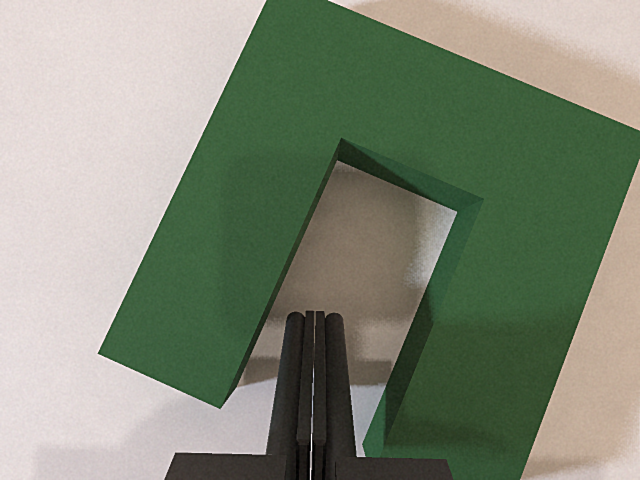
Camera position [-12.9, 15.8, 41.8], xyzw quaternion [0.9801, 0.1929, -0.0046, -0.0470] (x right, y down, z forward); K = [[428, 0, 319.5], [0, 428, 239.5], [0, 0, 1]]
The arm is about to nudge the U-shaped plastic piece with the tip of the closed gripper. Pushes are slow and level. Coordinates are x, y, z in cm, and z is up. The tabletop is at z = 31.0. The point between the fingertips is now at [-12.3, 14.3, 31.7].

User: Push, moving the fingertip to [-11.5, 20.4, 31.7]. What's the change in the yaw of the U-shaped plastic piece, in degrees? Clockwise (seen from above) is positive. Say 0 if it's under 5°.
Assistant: 0
